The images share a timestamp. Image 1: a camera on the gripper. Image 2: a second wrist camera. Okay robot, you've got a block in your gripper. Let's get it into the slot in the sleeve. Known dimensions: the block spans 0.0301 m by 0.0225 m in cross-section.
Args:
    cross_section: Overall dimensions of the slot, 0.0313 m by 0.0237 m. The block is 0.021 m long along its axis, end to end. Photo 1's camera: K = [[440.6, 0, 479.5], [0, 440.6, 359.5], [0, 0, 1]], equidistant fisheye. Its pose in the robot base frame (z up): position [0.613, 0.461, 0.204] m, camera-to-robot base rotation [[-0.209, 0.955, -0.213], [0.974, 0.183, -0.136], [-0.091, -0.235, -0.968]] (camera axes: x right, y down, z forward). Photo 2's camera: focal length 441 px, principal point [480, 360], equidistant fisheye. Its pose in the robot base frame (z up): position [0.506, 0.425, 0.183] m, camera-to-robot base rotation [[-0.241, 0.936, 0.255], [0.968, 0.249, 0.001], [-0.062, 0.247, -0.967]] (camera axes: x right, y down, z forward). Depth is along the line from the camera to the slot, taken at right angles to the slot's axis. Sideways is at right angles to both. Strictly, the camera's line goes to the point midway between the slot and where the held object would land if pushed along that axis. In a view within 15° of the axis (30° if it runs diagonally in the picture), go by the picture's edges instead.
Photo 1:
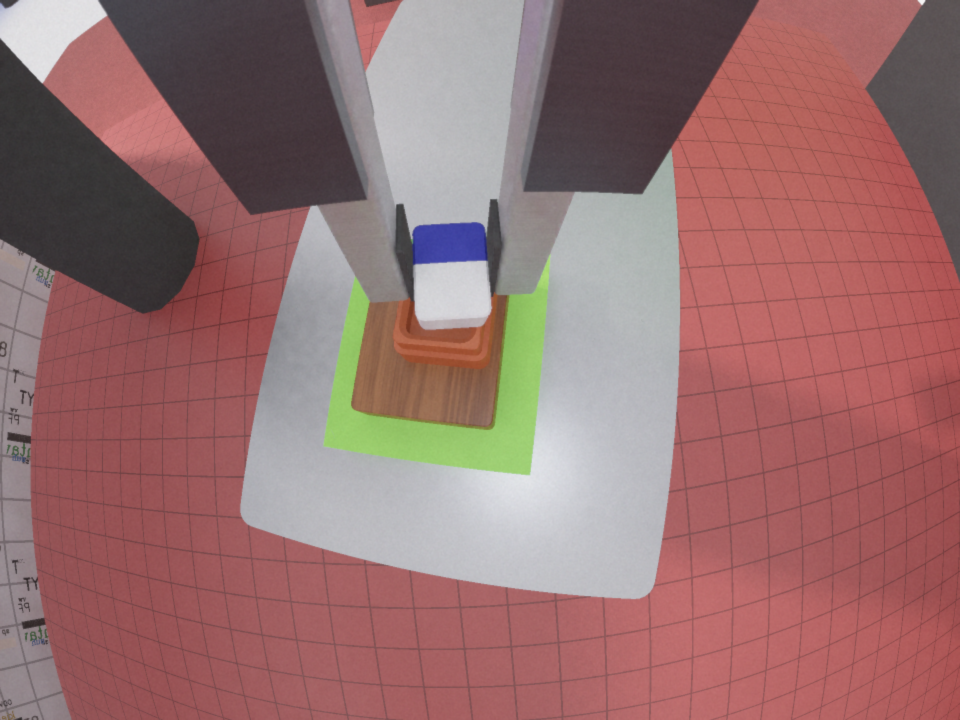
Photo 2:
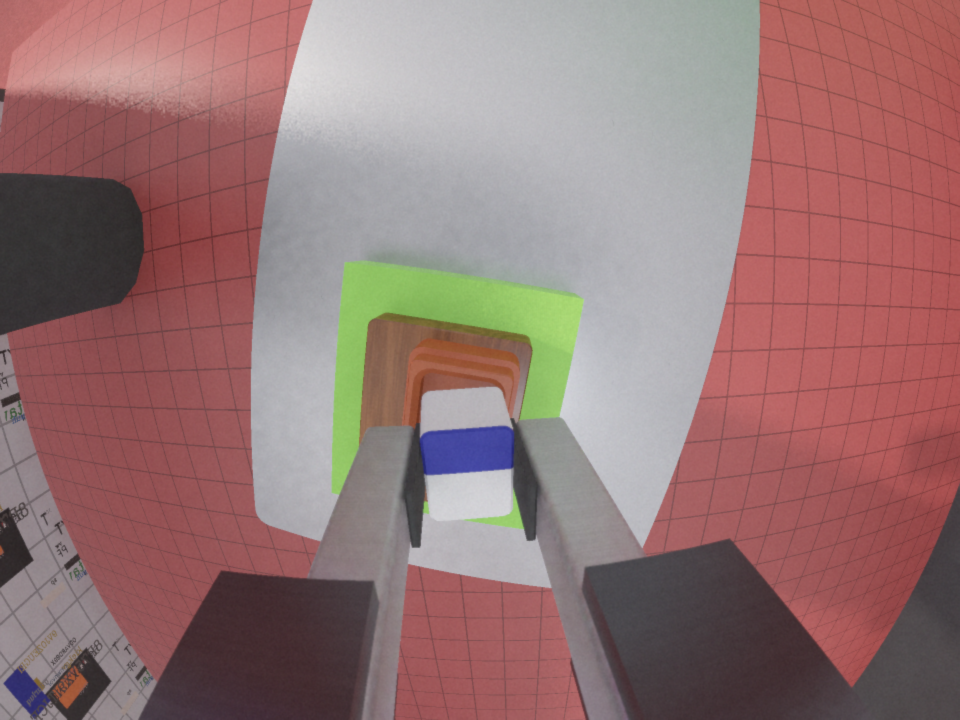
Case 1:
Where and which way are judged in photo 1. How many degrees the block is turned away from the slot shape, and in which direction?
11° counterclockwise
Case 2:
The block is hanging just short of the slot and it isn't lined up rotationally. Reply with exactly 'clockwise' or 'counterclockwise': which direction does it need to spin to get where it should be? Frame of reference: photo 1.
clockwise
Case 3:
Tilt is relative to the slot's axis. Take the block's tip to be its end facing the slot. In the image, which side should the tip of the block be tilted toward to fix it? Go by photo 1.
Right
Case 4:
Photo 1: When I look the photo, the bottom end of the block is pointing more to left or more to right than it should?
left
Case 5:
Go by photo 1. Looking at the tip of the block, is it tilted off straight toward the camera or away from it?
Away
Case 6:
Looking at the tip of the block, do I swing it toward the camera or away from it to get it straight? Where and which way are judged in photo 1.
Toward
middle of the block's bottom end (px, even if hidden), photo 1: [450, 285]
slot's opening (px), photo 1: [442, 293]
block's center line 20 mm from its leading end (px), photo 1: [451, 269]
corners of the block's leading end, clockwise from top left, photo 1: [418, 247], [478, 244], [483, 324], [422, 328]
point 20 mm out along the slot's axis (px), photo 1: [431, 269]
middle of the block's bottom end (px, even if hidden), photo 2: [464, 433]
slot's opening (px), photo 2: [453, 428]
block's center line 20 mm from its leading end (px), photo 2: [469, 476]
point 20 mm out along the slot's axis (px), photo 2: [444, 458]
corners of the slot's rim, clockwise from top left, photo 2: [420, 373], [500, 386], [483, 478], [410, 465]
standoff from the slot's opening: 5 mm
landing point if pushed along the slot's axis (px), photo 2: [465, 426]
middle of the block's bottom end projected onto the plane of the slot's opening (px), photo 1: [452, 290]
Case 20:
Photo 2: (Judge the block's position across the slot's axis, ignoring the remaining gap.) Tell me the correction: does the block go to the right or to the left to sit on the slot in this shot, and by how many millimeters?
To the left, 3 millimeters
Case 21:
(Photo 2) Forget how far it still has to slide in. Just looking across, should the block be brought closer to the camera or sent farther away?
farther away
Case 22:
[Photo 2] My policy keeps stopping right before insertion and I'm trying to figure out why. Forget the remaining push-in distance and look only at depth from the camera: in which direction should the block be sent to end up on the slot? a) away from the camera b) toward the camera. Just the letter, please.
a
